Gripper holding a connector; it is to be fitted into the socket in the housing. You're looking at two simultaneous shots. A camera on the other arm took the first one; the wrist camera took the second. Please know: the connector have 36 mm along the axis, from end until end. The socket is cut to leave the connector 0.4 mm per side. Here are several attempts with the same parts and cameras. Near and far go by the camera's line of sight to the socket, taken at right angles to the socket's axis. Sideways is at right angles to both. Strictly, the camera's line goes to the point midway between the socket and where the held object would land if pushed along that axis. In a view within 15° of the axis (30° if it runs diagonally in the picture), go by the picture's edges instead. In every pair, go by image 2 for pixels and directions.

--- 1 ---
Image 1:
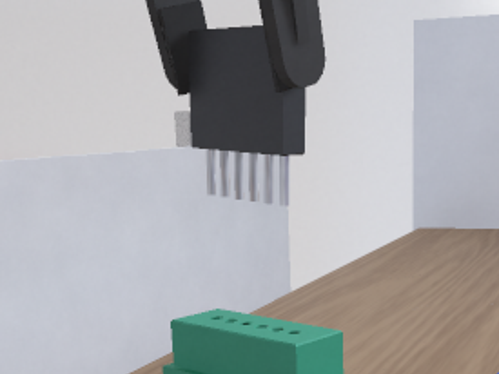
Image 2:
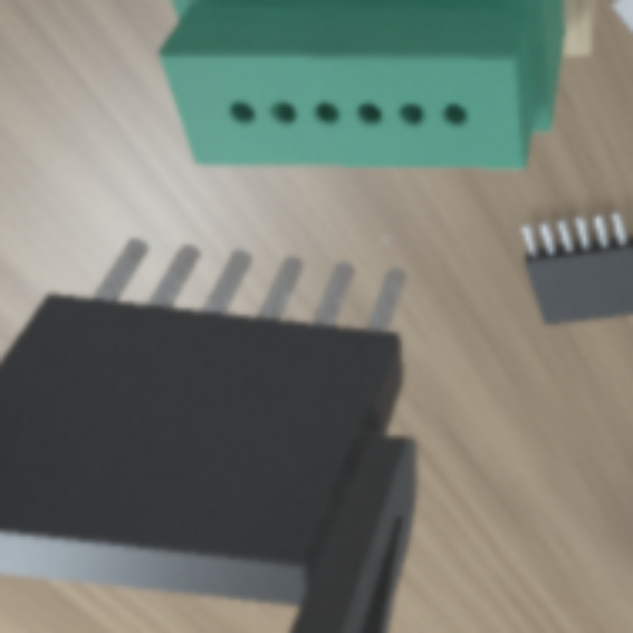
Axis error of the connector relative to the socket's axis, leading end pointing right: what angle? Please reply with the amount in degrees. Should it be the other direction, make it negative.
2
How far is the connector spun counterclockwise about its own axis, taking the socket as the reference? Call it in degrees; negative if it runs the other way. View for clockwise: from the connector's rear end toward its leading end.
-5

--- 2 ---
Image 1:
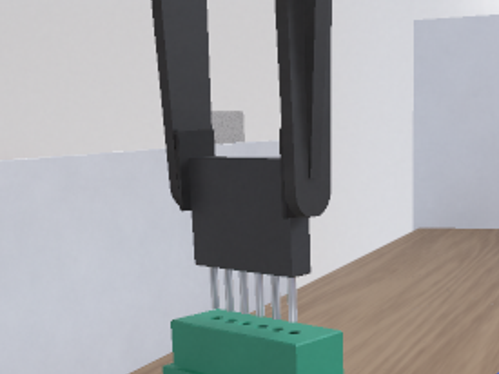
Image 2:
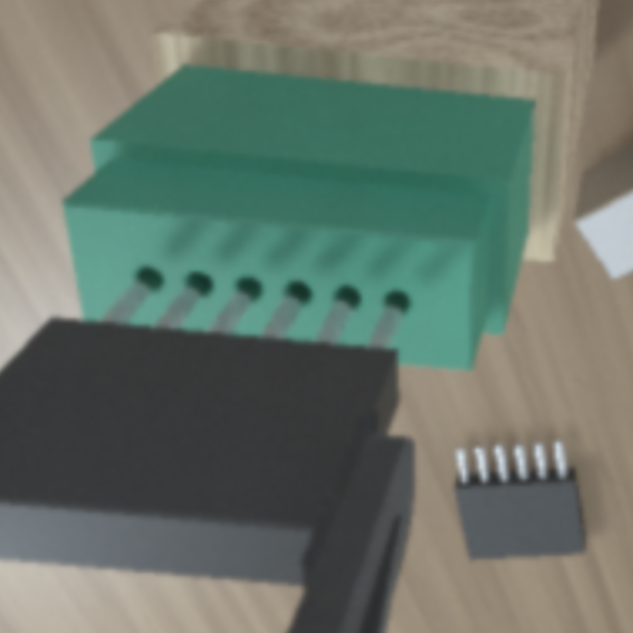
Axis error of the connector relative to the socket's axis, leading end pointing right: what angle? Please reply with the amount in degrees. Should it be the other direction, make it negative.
0
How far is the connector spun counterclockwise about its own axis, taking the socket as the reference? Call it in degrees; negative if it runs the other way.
0
